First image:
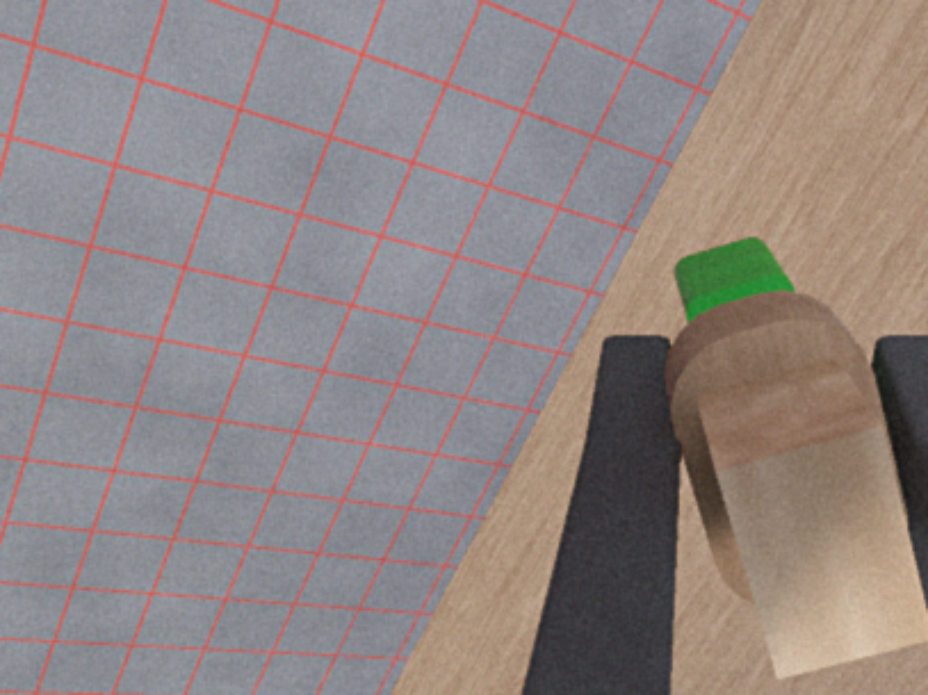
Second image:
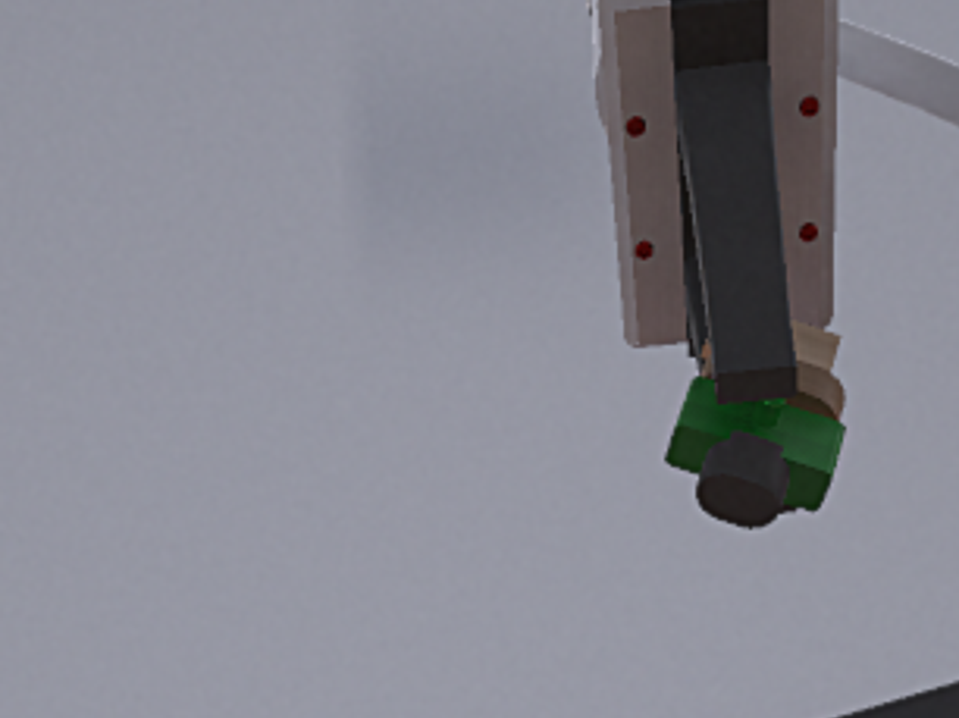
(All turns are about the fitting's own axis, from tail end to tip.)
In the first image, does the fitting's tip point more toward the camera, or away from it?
Away

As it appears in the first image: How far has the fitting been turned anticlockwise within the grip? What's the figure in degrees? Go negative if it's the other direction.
17

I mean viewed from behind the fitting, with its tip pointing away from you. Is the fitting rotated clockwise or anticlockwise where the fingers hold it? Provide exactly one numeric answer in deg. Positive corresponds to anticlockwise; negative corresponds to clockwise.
17
